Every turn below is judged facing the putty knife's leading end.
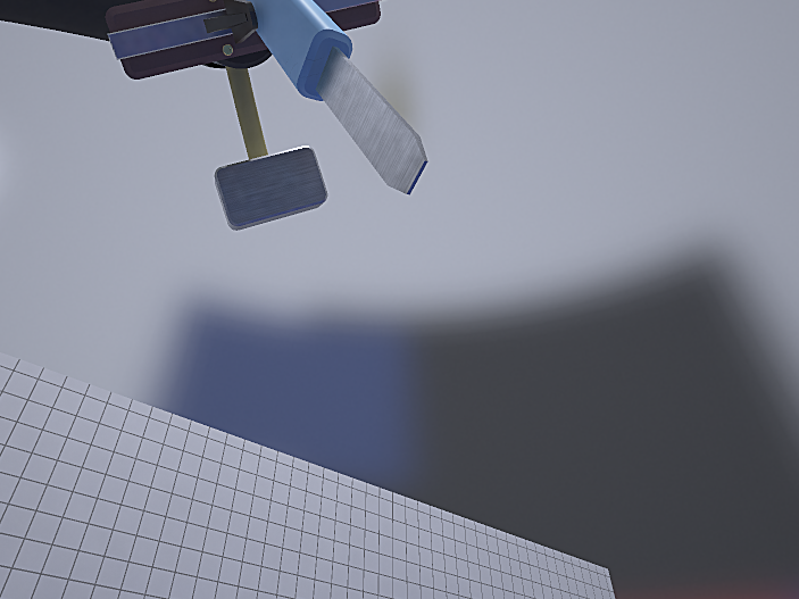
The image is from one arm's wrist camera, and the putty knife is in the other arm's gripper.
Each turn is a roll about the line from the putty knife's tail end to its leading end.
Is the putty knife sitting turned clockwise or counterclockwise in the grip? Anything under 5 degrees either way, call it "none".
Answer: Clockwise
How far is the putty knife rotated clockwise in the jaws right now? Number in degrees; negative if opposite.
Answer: +30
